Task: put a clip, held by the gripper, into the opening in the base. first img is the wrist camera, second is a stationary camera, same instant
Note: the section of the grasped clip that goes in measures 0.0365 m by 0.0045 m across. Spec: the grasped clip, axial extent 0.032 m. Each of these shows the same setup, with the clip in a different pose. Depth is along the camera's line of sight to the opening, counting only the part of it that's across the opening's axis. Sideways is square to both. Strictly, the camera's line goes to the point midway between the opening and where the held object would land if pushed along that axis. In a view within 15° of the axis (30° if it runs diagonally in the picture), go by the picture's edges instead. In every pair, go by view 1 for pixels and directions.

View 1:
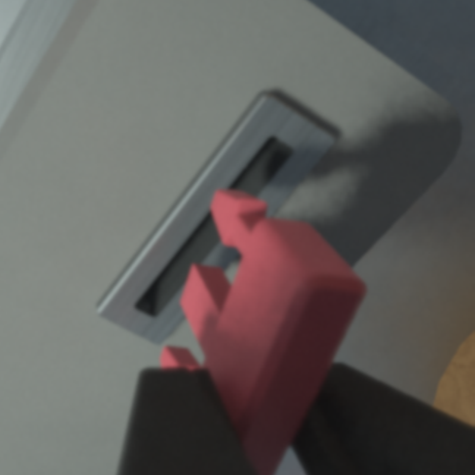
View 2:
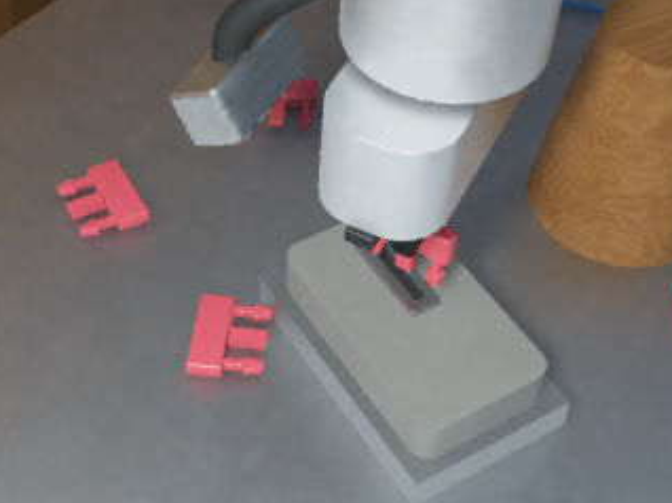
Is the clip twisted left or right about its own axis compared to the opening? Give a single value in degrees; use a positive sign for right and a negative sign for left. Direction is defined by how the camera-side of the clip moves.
-22
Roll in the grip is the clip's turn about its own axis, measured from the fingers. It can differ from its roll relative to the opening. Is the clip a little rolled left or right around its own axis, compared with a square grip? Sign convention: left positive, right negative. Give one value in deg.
-10
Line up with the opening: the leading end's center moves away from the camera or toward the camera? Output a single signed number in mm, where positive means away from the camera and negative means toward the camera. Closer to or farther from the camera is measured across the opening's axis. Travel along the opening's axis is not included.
-2.6
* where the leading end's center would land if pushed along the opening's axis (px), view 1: (187, 259)

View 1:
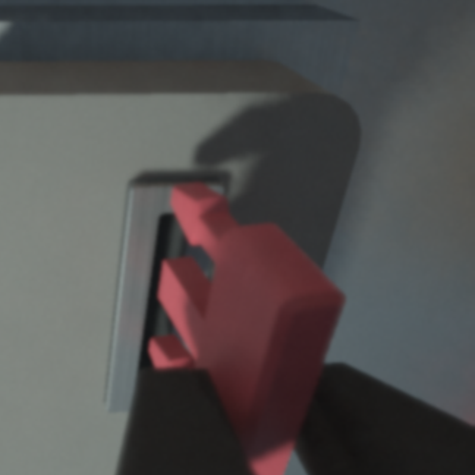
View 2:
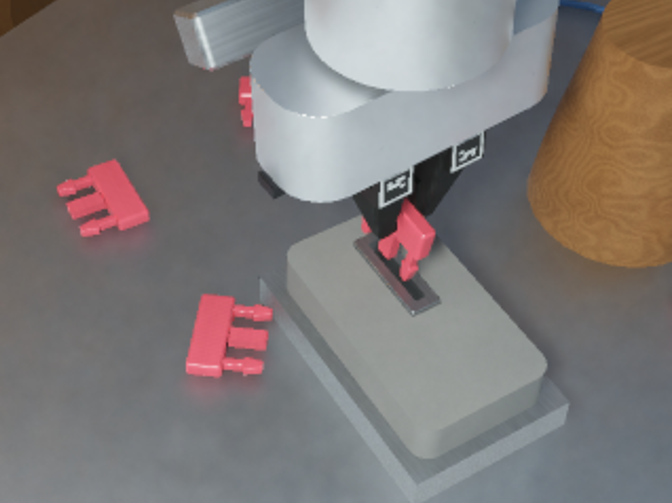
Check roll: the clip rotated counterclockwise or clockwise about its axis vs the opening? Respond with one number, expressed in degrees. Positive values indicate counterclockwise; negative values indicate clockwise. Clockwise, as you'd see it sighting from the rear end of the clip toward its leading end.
+2
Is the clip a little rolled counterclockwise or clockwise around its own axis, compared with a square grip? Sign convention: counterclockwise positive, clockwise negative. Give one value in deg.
0
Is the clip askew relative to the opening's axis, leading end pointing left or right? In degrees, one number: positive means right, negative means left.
-4
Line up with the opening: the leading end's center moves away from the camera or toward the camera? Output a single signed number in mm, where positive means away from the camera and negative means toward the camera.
+7.3
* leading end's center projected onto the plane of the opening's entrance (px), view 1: (170, 267)

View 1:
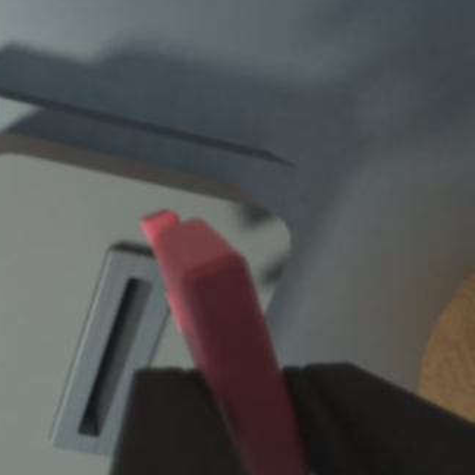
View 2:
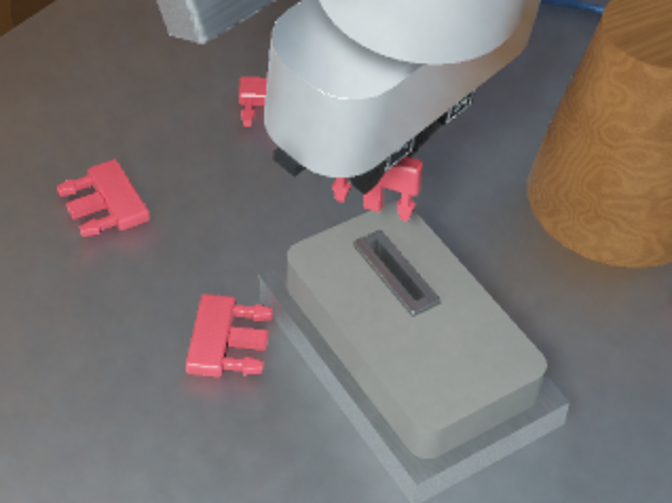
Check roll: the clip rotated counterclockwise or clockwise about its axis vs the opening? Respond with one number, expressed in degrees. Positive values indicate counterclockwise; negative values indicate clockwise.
+36
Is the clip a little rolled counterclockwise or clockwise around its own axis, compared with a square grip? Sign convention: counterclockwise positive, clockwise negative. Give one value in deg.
+21
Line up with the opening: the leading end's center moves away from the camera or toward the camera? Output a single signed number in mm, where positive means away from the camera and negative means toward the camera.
+15.9
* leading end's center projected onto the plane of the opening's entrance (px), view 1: (156, 262)

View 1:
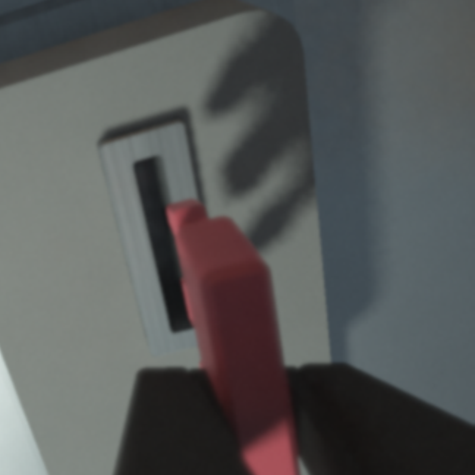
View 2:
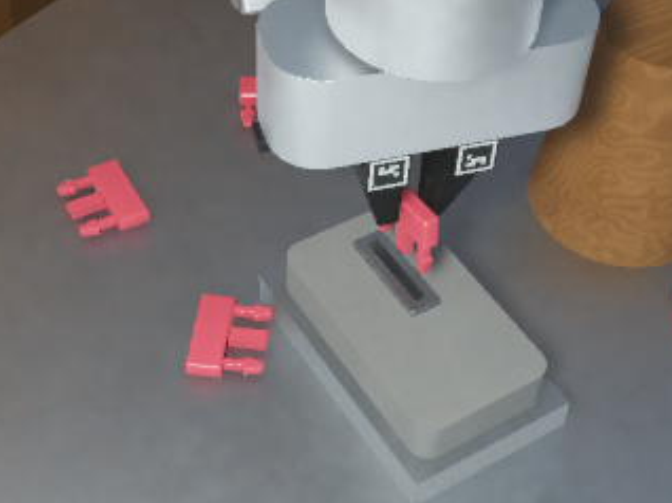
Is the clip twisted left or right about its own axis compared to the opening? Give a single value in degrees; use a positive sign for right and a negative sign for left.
+1
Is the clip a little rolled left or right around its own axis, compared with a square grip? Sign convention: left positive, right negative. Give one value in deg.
+15
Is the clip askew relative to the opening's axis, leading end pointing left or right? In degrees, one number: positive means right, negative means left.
+1
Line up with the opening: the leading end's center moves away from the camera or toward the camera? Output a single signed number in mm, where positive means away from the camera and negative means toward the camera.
-1.6
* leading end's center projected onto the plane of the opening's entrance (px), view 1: (179, 253)

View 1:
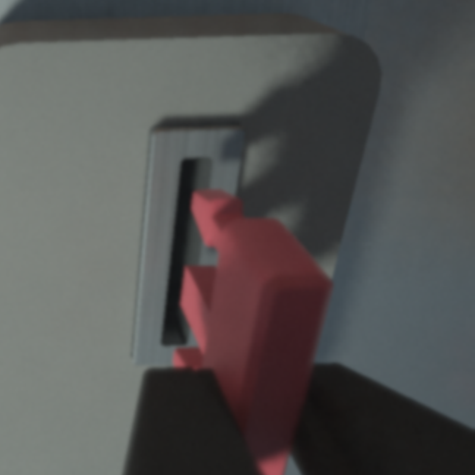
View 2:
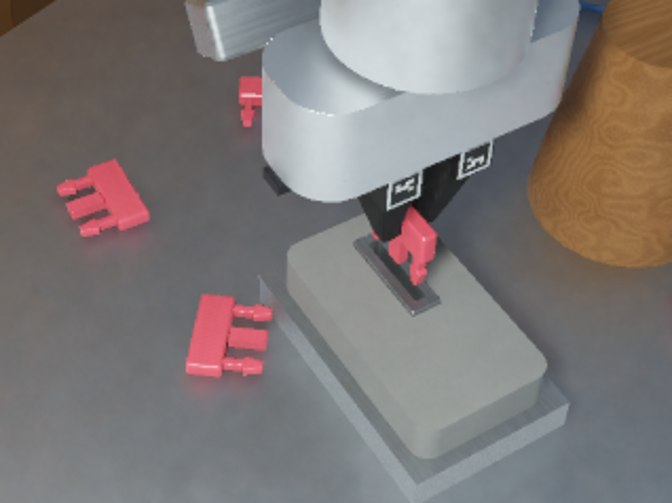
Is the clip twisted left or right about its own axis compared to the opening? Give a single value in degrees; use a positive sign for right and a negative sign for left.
0
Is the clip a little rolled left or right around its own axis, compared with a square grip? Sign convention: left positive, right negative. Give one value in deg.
0
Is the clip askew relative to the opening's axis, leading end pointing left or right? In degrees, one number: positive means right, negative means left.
0
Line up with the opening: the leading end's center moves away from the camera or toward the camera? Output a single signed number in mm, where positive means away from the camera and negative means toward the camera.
0.0
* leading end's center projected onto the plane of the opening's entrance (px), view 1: (184, 259)
